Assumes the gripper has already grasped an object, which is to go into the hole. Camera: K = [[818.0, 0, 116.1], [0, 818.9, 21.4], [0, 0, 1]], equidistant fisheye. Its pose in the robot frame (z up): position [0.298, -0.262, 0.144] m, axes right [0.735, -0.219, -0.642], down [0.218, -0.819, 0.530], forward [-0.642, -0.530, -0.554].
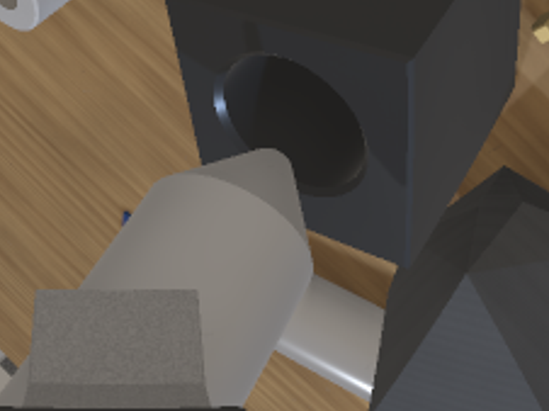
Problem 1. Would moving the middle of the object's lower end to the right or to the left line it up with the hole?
left

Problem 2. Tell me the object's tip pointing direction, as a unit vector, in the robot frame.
[-0.14, 0.04, -0.99]

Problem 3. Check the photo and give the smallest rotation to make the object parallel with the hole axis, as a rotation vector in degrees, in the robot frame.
[-2, -8, 0]

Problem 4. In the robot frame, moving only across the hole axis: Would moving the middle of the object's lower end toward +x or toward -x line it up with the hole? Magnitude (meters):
-x, 0.0021 m

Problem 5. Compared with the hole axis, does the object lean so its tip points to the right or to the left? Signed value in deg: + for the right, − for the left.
-8

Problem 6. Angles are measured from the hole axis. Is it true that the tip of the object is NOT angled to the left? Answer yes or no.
no
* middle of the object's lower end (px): (273, 162)
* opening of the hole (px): (287, 128)
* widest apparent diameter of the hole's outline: 166 px
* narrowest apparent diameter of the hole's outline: 101 px
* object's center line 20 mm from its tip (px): (219, 252)
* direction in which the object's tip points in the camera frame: [0.52, -0.59, 0.62]
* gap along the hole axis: 0.0080 m
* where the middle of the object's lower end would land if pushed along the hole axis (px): (298, 132)
